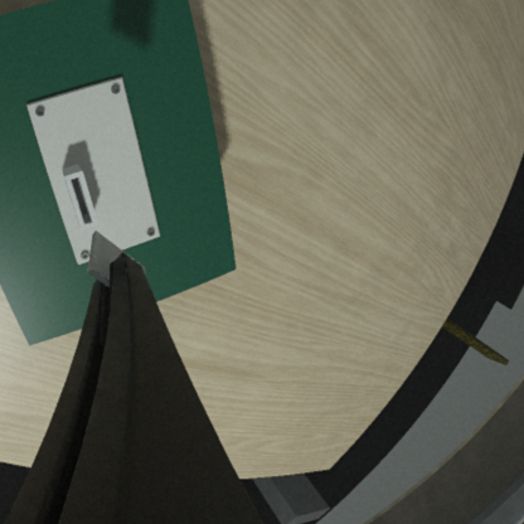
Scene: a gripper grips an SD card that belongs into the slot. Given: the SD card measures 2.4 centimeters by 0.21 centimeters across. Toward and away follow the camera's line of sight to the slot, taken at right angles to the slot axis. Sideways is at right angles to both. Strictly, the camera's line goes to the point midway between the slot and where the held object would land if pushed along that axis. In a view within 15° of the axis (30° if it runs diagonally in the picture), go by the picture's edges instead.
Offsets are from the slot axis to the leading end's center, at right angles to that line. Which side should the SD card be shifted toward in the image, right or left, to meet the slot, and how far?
Left, 3.9 mm
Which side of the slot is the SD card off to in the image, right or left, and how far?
Right, 3.9 mm
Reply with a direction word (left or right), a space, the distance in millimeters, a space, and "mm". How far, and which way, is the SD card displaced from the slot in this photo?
right 3.9 mm
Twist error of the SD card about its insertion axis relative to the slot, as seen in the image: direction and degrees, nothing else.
counterclockwise 35°
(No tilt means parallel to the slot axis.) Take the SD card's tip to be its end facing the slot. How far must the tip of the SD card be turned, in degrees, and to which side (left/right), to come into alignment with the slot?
11 degrees, left
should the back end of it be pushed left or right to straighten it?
right
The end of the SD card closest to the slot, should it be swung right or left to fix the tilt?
It should be swung left.
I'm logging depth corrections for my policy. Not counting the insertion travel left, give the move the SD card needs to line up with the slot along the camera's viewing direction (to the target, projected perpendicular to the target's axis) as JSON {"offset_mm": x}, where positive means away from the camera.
{"offset_mm": 1.2}
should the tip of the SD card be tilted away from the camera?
no
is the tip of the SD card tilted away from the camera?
yes
